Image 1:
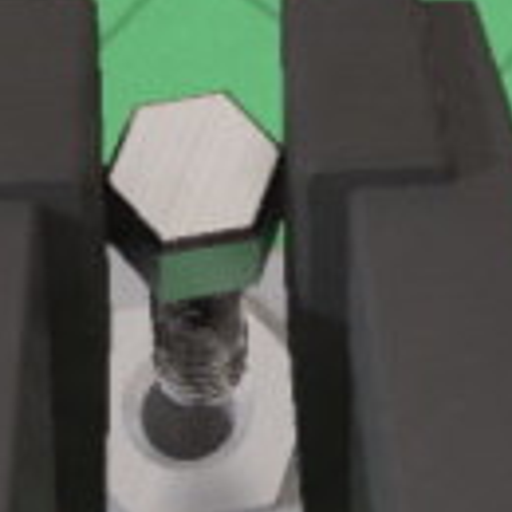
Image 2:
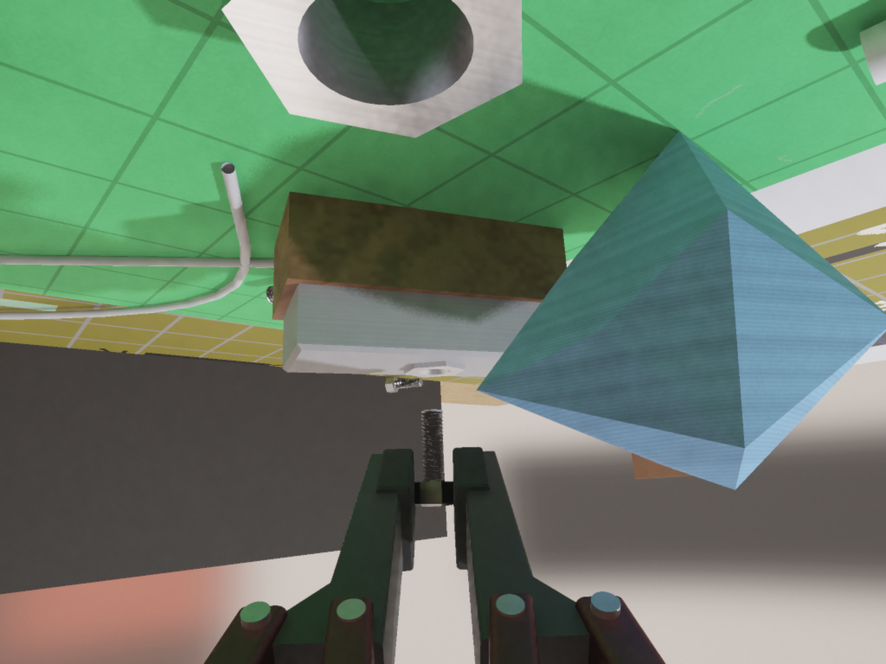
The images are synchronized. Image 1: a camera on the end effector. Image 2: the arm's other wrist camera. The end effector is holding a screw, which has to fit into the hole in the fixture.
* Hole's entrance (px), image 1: [187, 406]
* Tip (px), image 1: [200, 362]
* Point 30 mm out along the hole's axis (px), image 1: [168, 176]
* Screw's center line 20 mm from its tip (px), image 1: [195, 202]
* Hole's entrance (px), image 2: [434, 372]
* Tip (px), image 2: [432, 410]
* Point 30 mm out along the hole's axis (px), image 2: [439, 485]
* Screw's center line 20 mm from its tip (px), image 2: [433, 488]
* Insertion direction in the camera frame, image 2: [-0.05, -0.97, 0.25]
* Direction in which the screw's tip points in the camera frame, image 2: [-0.03, -0.97, 0.25]
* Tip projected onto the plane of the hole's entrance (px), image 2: [430, 370]
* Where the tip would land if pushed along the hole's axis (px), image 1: [205, 437]
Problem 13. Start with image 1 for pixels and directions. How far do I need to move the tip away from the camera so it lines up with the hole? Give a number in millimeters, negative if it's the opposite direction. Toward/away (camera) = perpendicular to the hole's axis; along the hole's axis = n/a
2.2
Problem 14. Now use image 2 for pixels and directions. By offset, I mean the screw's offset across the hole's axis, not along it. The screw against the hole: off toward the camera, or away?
toward the camera
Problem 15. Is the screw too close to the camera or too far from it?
Too close
